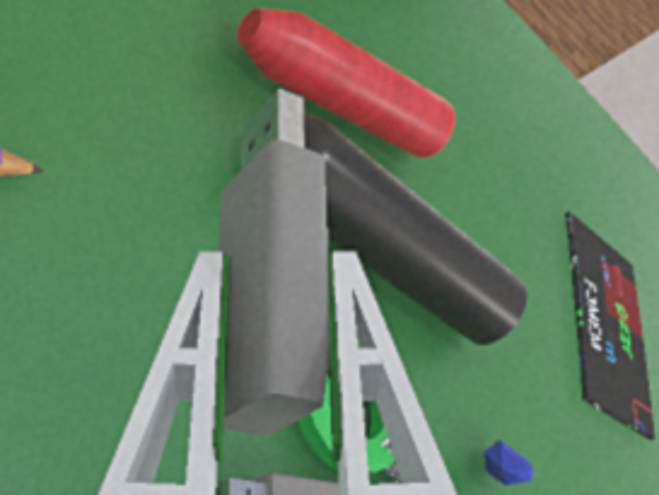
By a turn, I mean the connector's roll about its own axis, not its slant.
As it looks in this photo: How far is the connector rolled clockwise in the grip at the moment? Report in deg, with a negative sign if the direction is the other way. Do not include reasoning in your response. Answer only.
+30
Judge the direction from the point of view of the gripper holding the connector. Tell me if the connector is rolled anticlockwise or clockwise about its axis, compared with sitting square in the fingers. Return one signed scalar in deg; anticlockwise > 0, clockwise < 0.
-30
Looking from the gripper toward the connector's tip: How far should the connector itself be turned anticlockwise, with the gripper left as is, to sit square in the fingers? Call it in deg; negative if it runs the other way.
+30
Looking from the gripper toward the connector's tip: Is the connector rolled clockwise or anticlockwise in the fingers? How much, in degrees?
30° clockwise
